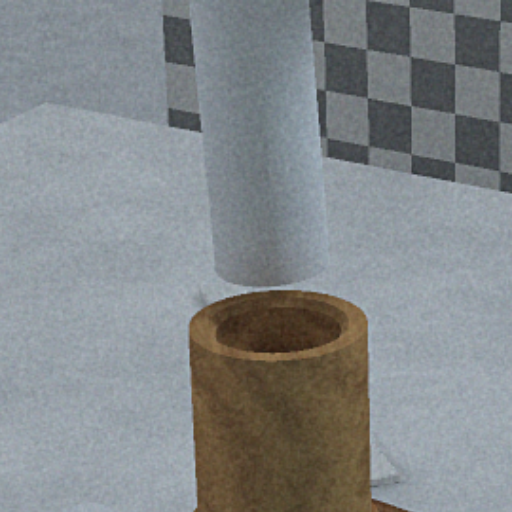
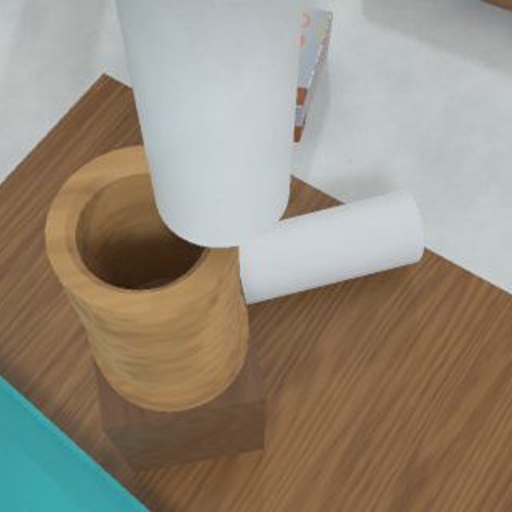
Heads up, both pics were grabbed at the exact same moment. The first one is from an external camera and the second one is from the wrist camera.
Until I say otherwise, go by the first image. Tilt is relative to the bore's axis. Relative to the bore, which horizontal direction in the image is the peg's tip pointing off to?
Right

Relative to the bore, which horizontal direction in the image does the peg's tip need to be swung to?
Left

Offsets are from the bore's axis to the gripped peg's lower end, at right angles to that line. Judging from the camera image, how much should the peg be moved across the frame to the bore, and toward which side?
1 mm toward the right

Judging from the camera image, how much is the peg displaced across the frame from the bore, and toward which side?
1 mm toward the left

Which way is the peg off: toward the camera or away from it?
Away from the camera, 19 mm.

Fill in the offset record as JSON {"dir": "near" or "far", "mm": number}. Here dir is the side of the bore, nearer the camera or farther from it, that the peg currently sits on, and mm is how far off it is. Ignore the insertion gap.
{"dir": "far", "mm": 19}

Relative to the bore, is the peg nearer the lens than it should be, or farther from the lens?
Farther
